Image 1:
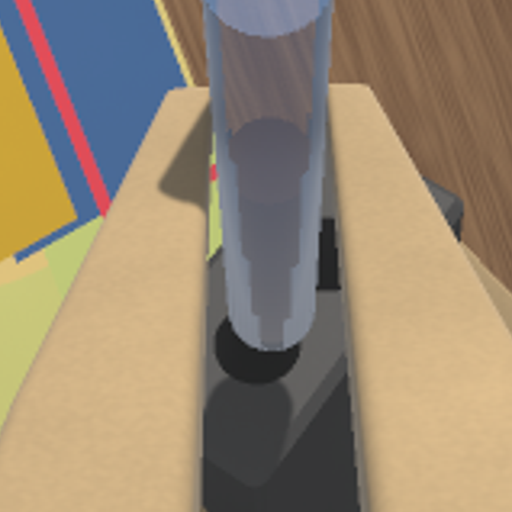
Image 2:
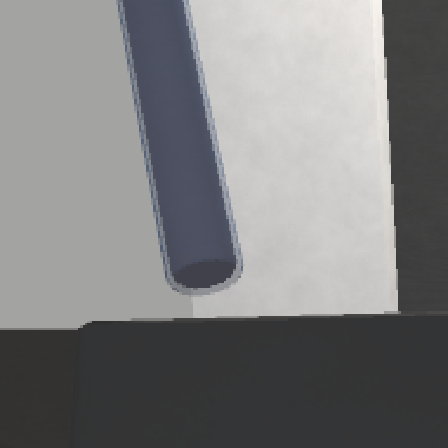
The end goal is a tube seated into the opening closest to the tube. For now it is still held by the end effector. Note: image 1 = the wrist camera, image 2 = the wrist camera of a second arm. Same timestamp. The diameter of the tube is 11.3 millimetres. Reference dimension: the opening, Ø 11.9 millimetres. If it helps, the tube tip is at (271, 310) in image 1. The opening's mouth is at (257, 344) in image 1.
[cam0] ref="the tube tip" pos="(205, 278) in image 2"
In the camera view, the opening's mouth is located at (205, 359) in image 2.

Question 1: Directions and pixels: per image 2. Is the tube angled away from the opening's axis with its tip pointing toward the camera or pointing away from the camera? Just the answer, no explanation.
Away
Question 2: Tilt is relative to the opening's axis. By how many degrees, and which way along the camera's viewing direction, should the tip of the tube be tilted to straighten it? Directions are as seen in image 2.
7° toward the camera
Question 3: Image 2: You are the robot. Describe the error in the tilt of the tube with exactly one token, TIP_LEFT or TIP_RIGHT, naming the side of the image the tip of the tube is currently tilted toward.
TIP_RIGHT
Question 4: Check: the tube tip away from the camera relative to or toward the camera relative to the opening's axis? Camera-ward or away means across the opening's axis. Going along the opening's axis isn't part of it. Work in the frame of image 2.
Toward
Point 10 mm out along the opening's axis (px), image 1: (255, 309)
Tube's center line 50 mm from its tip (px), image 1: (269, 180)
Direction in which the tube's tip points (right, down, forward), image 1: [0.03, 0.47, 0.88]
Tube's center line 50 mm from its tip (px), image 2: (153, 7)
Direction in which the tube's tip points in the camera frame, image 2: [0.18, 0.87, -0.47]
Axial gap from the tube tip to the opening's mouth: 12.2 mm
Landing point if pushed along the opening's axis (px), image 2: (205, 349)
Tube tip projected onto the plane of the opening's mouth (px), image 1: (272, 352)
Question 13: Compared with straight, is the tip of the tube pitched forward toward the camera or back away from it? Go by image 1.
The tip is pitched back away from the camera.
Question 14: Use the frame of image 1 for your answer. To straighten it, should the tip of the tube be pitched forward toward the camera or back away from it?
The tip should be pitched forward toward the camera.
